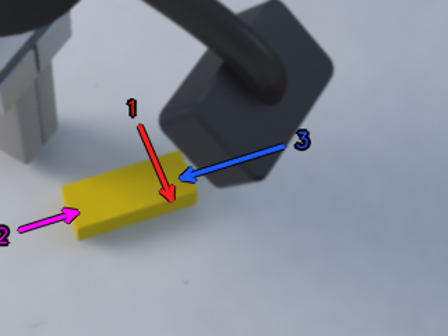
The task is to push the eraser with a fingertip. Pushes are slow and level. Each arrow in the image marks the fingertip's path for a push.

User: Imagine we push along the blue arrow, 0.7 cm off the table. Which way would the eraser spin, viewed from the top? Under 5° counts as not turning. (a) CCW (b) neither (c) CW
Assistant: b
